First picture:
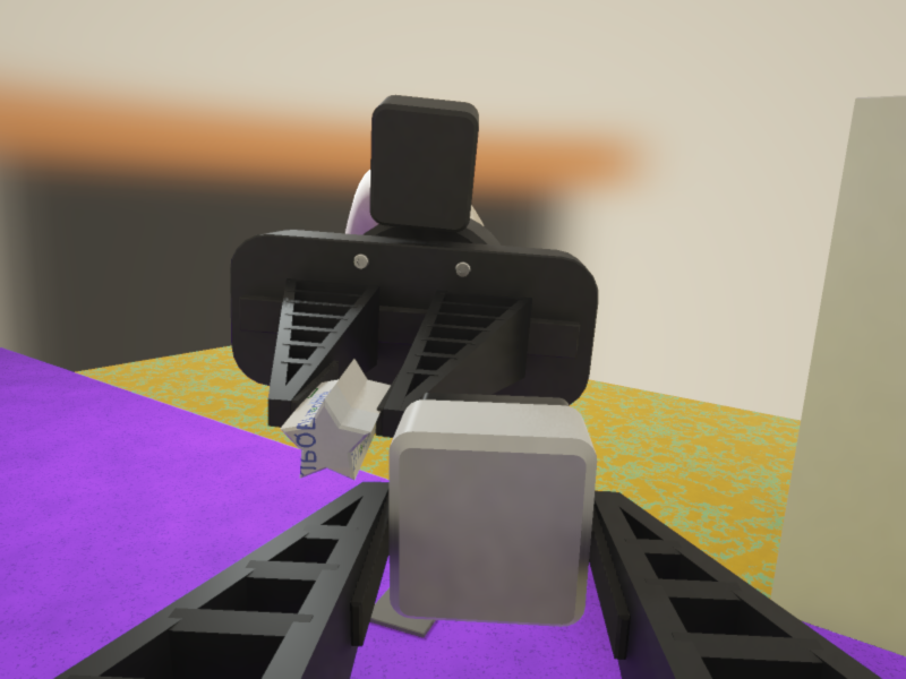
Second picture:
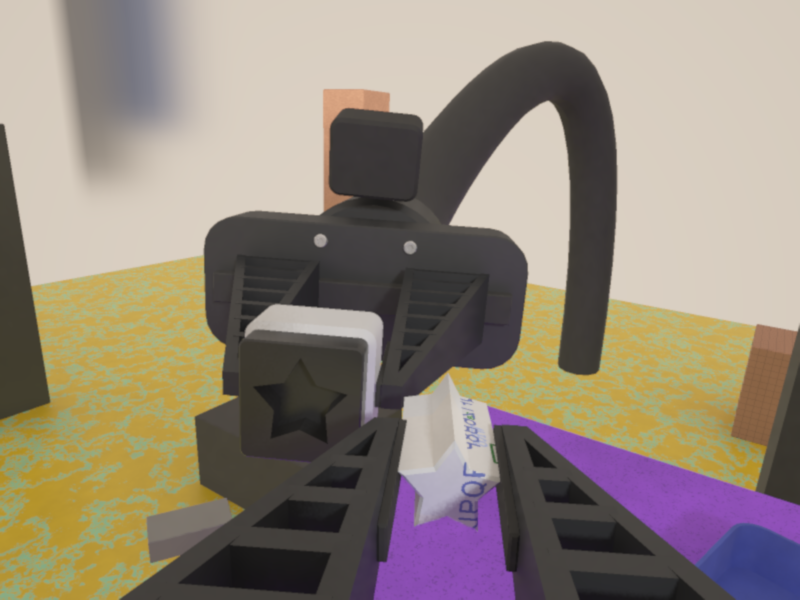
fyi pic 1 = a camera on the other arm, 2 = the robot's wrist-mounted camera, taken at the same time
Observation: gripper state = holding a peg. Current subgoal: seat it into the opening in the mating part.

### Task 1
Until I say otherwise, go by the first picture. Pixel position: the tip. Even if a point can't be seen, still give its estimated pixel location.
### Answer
(325, 445)
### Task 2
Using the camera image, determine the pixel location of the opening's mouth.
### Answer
(491, 466)
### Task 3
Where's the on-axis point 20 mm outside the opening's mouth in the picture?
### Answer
(492, 425)
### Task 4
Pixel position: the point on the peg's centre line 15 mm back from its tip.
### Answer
(342, 416)
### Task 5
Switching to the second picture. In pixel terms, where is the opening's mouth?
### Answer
(299, 404)
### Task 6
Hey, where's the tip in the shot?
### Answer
(444, 411)
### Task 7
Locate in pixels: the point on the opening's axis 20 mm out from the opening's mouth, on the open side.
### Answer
(271, 453)
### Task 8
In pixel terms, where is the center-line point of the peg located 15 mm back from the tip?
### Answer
(446, 448)
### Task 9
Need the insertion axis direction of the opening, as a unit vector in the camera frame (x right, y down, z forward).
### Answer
[0.05, -0.26, 0.97]
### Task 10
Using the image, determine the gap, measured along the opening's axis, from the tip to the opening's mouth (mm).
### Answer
1.3
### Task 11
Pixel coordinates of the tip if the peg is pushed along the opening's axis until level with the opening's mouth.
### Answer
(444, 408)
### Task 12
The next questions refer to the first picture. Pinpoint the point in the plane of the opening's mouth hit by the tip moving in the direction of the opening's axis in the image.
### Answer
(323, 448)
